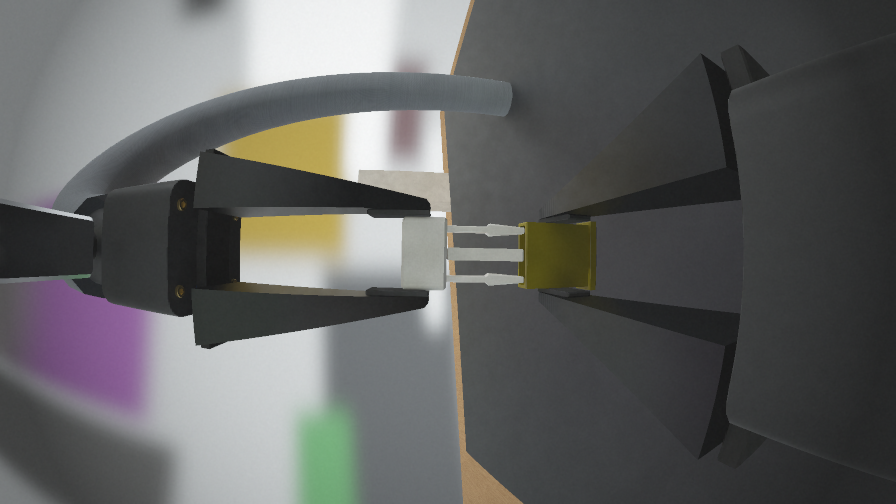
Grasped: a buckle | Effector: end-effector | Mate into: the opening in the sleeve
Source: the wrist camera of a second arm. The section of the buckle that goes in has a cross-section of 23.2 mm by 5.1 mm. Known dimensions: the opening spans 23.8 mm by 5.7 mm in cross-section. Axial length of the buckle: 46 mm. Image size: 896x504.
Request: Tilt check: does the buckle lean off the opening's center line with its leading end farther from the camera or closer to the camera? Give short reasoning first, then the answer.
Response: If it were straight, the buckle would be seen about 66° from end-on
It's seen about 75° from end-on
Its tail end leans 75 - 66 = 9° farther from the camera, so its leading end points closer to the camera
So: Closer
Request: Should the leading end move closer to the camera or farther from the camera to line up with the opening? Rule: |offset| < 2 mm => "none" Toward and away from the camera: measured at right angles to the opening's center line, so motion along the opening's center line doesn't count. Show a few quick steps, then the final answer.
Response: Leading end at (522, 255), opening at (522, 255)
Gap along the axis ≈ 2.5 mm
Pushed straight in, it lands at (527, 255)
Its miss has a component of 5.9 px closer to the camera
Scale that way ≈ 1.05 px/mm
Offset = 5.9 / 1.05 = 5.6 mm
So: Farther
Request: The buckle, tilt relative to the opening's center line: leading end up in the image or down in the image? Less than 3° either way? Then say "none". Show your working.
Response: Leading end at (522, 255)
30 mm back along its center line: (443, 253)
If it were straight, that would be at (445, 254)
The difference has a component of 0.8 px up in the image
At about 2.73 px/mm, that's 0.8 / 2.73 = 0.3 mm
Its tail end leans asin(0.3 / 30) = 1° that way, so its leading end points down in the image
So: none
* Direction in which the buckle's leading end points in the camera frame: [1.00, 0.02, 0.03]
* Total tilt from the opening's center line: 9°
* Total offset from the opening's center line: 5.6 mm
